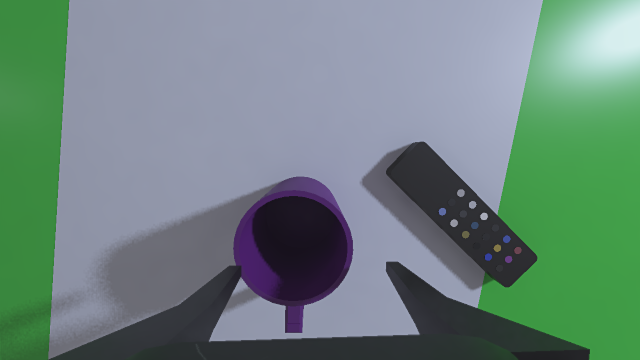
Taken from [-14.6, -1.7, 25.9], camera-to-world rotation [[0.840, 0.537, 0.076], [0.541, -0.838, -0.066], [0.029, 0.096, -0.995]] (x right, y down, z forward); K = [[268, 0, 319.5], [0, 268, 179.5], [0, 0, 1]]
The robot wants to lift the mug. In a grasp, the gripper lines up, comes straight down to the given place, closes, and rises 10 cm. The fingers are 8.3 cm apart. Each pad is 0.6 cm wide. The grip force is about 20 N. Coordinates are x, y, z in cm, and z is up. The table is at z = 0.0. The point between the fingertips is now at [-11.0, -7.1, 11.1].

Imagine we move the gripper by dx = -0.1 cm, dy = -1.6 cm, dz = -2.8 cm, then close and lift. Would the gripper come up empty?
No.

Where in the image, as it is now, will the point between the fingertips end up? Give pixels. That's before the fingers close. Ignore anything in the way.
[300, 269]

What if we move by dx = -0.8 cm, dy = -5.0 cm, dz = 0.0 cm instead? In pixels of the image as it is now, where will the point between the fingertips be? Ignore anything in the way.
[256, 330]

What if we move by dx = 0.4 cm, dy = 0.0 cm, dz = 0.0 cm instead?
[319, 270]

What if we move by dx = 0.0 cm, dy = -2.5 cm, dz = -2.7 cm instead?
[294, 280]

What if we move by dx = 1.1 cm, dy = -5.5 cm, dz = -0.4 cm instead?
[280, 349]
